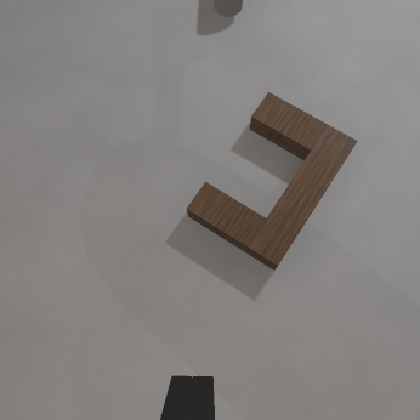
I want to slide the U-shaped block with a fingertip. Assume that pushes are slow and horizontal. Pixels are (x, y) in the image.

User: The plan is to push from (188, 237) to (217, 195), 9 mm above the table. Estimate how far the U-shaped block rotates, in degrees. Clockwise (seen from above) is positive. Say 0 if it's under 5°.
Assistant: 14
